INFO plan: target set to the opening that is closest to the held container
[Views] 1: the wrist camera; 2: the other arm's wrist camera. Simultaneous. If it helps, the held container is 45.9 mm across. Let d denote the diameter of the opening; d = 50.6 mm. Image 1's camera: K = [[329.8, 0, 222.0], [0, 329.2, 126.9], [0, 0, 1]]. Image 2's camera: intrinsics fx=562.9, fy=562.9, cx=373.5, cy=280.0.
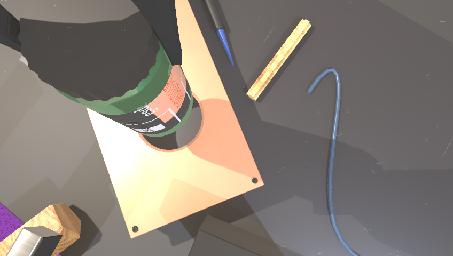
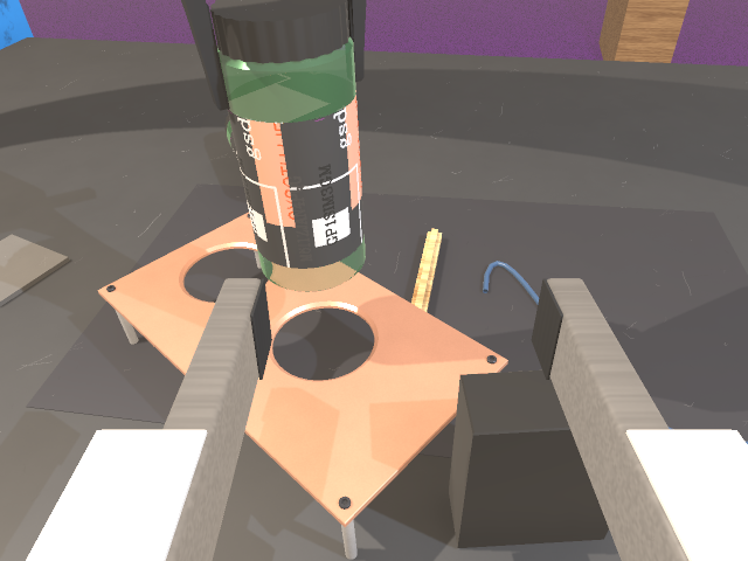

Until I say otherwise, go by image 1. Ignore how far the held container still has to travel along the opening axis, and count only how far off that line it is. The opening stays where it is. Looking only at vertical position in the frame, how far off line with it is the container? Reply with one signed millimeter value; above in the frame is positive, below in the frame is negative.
+1.6 mm
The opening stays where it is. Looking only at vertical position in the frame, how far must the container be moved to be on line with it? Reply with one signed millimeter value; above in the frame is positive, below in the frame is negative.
-1.6 mm
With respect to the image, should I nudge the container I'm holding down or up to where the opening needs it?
down
